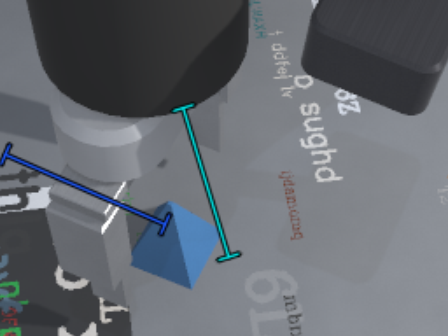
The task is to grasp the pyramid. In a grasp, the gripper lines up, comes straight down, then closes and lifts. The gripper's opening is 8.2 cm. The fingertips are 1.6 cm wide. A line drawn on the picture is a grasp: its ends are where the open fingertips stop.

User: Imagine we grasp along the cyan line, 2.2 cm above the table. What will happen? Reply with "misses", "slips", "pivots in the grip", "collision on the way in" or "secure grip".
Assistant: misses
